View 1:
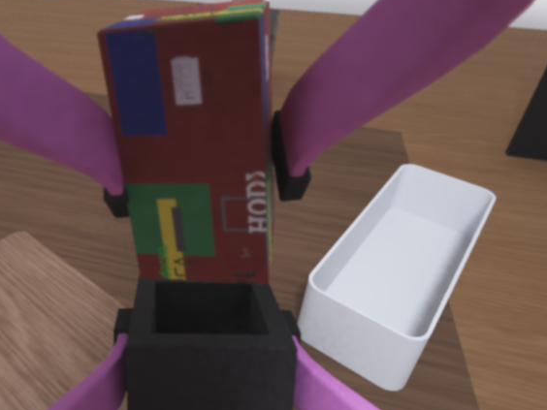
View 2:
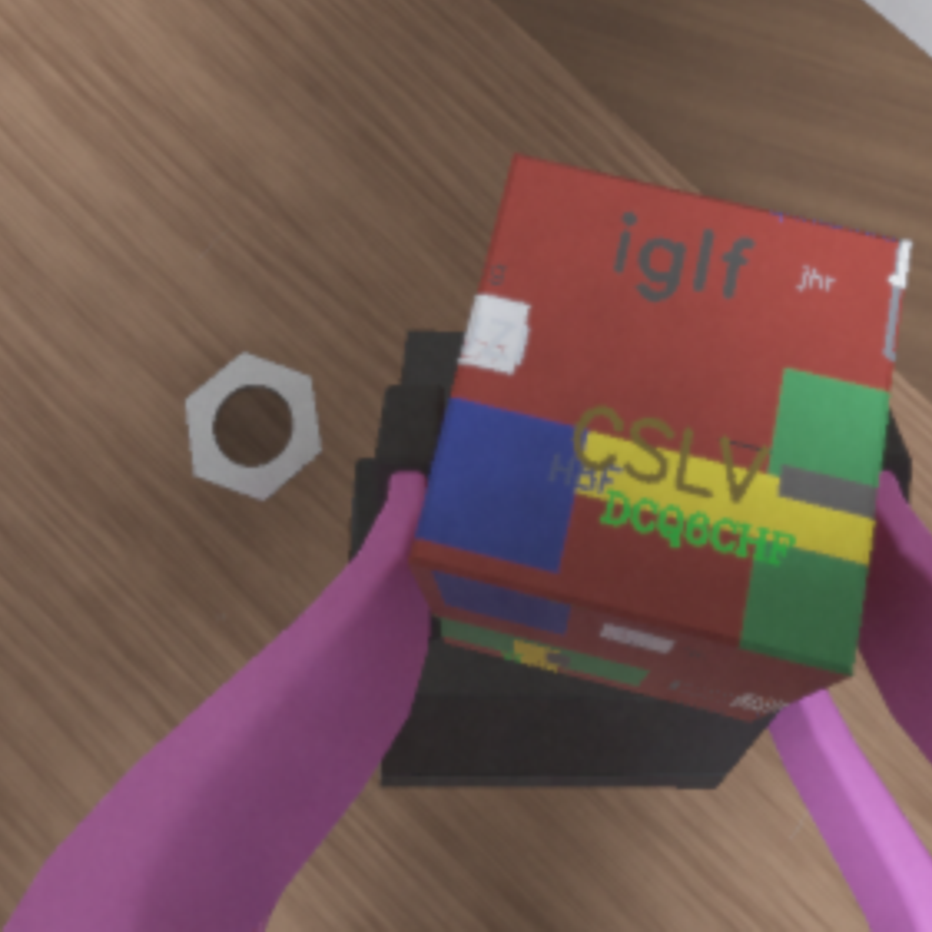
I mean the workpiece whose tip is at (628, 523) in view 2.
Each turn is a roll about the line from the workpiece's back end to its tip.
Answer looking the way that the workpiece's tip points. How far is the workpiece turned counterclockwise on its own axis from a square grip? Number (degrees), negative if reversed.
-14

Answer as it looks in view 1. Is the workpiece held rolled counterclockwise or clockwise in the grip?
clockwise

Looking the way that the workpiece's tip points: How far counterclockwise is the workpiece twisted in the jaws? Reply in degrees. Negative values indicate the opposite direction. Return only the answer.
-14

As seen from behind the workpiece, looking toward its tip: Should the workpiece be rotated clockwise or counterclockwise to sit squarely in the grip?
counterclockwise
